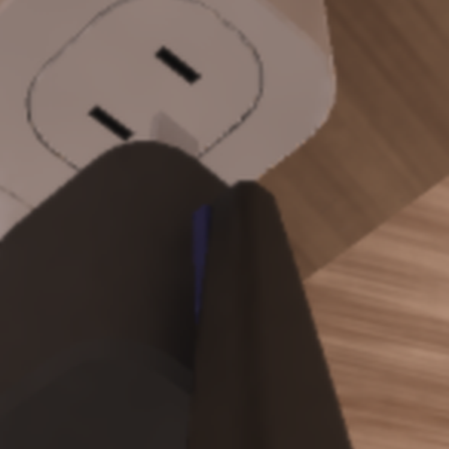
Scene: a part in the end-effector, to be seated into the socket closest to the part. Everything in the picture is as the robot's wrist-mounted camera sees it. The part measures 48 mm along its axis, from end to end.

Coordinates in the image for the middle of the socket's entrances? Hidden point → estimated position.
(143, 95)

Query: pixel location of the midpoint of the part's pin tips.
(140, 155)

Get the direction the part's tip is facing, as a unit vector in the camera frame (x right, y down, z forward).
[0.13, -0.71, 0.70]

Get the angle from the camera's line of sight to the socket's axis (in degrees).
35°

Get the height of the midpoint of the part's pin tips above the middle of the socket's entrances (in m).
0.0132 m

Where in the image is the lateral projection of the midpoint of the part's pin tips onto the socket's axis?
(141, 156)

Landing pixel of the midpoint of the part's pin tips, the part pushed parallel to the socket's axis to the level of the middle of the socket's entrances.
(142, 94)

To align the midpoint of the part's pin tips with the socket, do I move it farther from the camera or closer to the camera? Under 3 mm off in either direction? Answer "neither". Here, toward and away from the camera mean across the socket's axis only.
neither

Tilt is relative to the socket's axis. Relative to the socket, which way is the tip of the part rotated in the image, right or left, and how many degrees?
Right, 4 degrees

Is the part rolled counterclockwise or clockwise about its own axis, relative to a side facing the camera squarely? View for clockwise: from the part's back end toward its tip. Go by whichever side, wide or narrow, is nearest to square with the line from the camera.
clockwise
